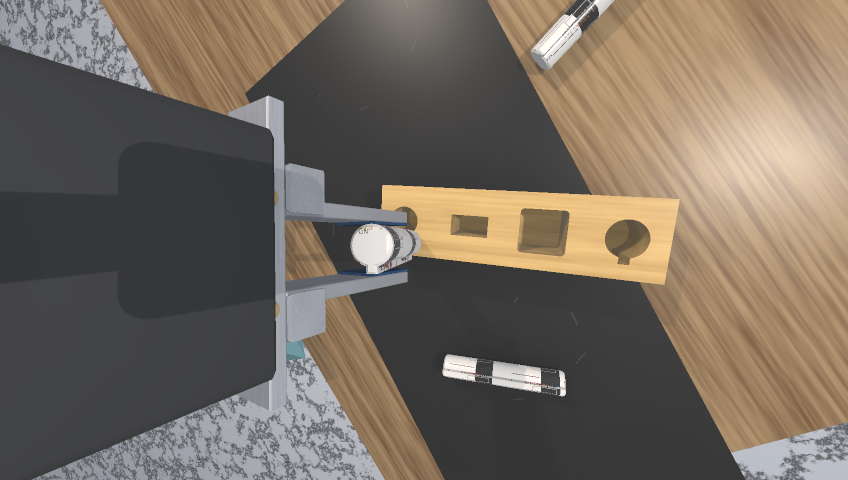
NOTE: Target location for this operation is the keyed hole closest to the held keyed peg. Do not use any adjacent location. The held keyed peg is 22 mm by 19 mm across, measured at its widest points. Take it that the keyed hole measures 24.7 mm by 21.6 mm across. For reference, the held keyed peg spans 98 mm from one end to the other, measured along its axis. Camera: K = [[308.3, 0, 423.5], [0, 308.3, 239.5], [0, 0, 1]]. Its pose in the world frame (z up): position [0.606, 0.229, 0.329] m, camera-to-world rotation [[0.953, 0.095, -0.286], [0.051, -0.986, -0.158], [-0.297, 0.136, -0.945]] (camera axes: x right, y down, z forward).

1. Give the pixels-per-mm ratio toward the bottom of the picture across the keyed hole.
1.3
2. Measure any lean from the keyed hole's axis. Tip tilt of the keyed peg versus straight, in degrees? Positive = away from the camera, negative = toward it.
+12°
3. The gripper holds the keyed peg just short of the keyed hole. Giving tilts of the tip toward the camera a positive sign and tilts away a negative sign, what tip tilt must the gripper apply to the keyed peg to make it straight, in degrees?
+12°
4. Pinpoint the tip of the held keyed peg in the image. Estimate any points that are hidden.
[408, 242]
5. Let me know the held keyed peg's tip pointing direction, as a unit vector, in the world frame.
[-0.17, -0.15, -0.97]
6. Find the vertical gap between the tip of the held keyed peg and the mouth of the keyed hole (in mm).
5.3
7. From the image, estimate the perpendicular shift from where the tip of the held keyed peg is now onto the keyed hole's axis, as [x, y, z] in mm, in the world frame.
[-6.3, 15.5, 0.0]
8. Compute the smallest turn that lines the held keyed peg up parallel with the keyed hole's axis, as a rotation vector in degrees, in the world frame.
[8, -10, 0]
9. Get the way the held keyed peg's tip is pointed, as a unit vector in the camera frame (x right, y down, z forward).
[0.12, 0.00, 0.99]
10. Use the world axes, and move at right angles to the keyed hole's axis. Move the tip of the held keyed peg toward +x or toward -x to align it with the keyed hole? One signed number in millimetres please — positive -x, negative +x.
6.3
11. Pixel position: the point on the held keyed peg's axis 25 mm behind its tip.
[402, 243]
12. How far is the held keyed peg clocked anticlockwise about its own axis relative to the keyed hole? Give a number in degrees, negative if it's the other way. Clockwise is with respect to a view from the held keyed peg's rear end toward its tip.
5
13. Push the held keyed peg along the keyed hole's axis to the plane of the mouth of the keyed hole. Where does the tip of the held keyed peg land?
[411, 241]
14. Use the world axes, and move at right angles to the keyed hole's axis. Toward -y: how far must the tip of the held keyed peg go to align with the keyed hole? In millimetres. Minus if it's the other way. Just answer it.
-15.5
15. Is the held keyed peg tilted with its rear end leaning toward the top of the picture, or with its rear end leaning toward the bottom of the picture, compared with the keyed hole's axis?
Up
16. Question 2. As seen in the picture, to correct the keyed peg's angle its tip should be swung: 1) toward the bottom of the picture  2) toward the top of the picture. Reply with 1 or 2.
2
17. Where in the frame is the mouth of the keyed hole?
[404, 220]
